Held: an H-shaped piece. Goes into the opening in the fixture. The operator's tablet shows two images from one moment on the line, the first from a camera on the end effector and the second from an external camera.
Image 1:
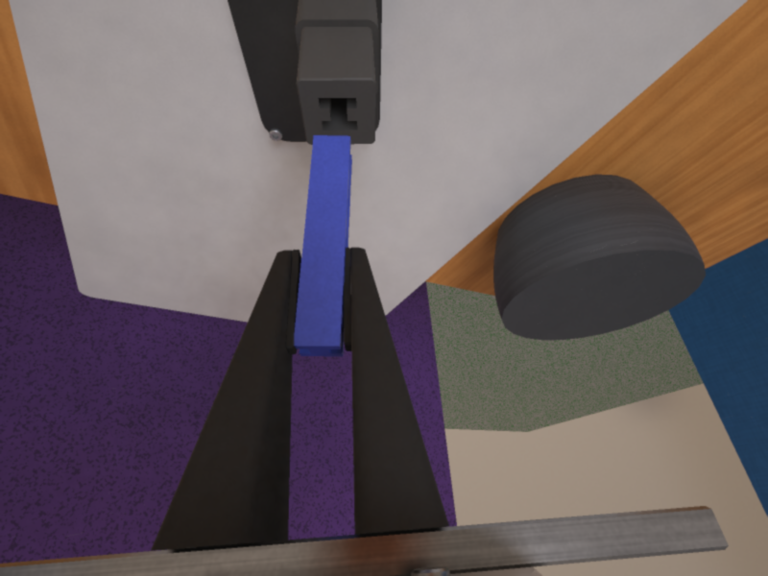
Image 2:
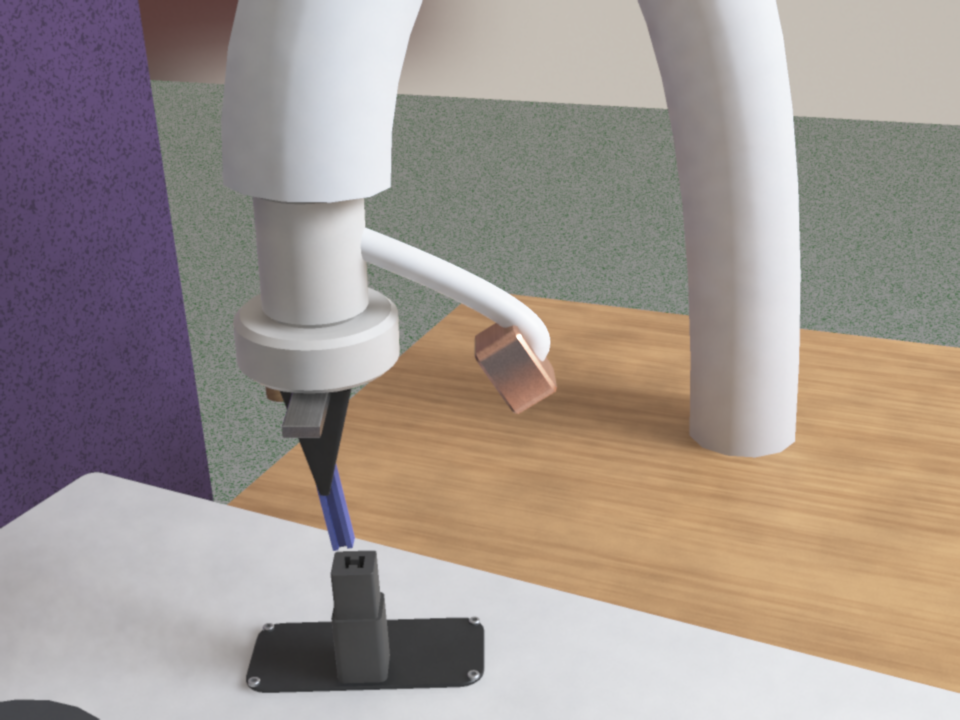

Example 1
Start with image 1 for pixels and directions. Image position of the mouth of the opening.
[338, 114]
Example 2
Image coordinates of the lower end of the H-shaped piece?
[333, 148]
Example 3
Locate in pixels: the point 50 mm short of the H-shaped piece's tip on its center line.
[322, 313]
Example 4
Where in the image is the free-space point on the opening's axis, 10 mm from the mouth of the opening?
[338, 137]
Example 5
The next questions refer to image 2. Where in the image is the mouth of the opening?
[353, 562]
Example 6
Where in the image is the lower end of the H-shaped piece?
[344, 544]
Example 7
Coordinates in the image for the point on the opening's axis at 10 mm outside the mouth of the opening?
[352, 545]
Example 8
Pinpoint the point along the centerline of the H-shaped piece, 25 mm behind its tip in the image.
[332, 500]
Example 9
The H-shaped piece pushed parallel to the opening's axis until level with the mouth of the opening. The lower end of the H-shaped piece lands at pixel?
[345, 560]
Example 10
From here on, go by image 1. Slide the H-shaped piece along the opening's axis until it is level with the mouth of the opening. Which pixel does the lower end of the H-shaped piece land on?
[334, 127]
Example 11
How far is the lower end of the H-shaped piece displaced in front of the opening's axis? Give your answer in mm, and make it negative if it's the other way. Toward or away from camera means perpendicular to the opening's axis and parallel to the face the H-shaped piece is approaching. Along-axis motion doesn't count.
-4.4
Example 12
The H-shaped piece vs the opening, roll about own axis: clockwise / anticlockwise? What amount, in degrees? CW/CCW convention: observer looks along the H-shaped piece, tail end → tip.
0°
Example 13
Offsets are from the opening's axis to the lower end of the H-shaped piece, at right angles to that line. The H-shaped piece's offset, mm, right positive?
-1.3 mm
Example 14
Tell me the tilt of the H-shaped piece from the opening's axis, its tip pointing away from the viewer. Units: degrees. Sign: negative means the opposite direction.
-8
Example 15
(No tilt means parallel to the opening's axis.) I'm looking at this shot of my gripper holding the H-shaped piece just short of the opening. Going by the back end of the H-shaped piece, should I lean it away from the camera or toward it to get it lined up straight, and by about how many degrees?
Toward the camera, 8°
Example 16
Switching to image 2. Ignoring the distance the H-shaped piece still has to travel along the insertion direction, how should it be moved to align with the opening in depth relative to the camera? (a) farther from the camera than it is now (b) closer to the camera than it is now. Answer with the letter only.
b
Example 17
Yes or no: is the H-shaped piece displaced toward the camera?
No
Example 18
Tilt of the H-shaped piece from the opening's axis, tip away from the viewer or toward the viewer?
Toward
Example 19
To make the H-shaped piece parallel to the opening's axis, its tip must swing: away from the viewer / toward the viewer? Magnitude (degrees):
Away, 4°
